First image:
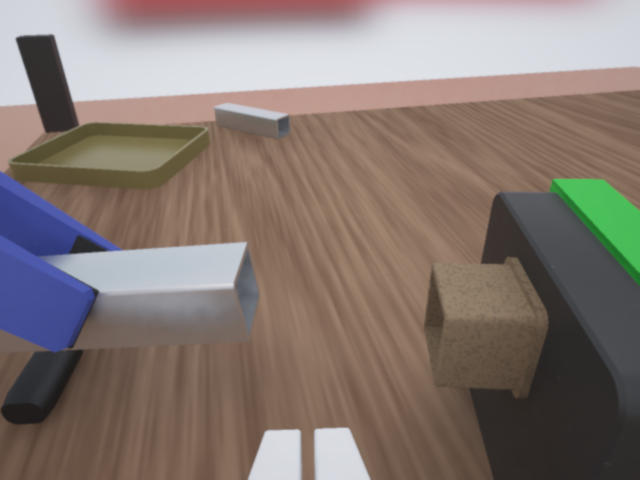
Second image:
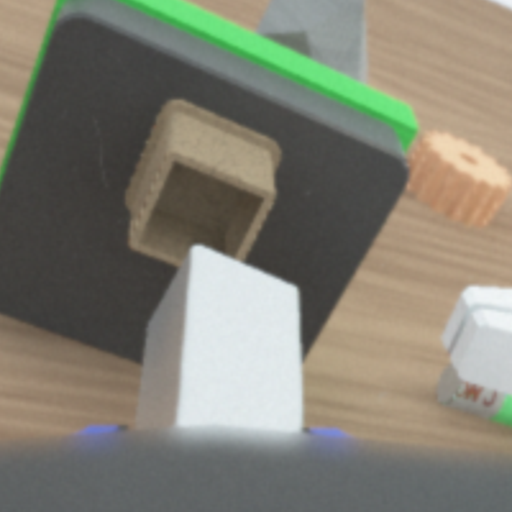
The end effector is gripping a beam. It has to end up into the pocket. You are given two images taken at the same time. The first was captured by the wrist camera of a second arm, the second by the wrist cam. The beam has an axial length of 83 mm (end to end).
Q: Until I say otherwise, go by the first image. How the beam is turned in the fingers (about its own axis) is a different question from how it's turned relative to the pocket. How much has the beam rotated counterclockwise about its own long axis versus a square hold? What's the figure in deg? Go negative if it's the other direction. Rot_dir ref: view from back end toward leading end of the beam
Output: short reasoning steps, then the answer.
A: Across its leading end, its midline runs from x=240, y=260 to x=255, y=318
Square in the fingers, that would run from x=244, y=254 to x=251, y=326
So it's rolled about 25° clockwise
So: -25
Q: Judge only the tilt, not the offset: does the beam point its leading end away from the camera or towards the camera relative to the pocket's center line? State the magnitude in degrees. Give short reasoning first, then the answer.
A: If it were straight, the beam would be seen about 102° from end-on
It's seen about 105° from end-on
Its back end leans 105 - 102 = 3° away from the camera, so its leading end points towards the camera
So: 3° towards
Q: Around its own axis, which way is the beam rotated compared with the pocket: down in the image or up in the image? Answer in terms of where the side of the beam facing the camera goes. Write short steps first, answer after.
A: Across its leading end, its midline runs from x=240, y=260 to x=255, y=318
Matched to the pocket, that would run from x=241, y=259 to x=254, y=319
So it's rolled about 2° down in the image
So: down
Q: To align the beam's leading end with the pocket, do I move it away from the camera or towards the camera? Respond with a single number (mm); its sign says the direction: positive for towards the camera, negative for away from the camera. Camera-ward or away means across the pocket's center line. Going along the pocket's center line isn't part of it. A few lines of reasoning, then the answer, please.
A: The first image: leading end at x=248, y=290, pocket at x=433, y=322
The second image: leading end at x=222, y=309, pocket at x=200, y=221
Let g be the gap along the axis, d the offset away from the first image's camera, and s the offset downward in the first image
s ≈ -7.1 mm
In the first image it looks 48.7 mm out along the axis: 0.98 g + 0.17 d = 48.7
In the second image it looks 4.1 mm across the axis (right is positive): -0.96 d + 0.29 s = 4.1
Solving: g = 50.8 mm, d = -6.4 mm
So: -6.4
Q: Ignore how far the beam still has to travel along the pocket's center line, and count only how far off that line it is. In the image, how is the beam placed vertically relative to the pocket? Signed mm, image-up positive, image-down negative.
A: +7.1 mm
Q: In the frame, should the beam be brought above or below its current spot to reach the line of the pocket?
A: Below
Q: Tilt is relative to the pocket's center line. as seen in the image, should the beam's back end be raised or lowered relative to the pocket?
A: it should be raised.
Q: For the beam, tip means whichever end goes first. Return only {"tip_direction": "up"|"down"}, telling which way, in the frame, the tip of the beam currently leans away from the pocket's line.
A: {"tip_direction": "up"}
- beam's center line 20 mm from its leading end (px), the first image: x=177, y=294
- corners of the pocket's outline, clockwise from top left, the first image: x=432, y=270, x=444, y=317, x=434, y=378, x=424, y=326
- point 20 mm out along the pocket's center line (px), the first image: x=360, y=320
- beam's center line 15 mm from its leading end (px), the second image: x=219, y=365
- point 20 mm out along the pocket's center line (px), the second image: x=199, y=266
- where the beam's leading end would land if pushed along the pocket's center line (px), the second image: x=221, y=183
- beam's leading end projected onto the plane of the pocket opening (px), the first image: x=437, y=296
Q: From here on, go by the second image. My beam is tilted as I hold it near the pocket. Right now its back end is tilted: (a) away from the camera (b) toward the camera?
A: a
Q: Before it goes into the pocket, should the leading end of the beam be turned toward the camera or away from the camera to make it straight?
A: away
